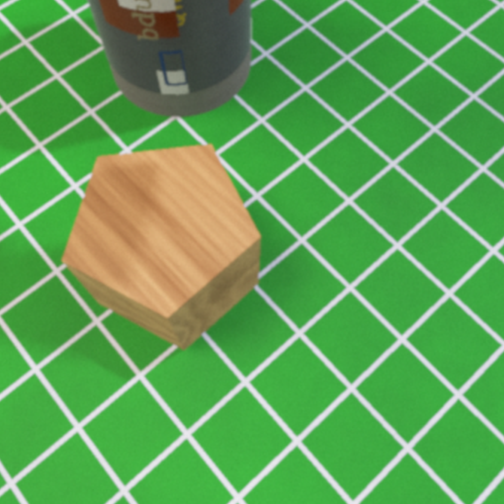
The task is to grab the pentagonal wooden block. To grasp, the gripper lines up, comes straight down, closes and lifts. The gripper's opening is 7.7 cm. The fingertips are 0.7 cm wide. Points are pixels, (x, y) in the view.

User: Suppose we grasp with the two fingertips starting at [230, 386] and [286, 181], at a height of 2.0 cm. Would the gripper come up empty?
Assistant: Yes.
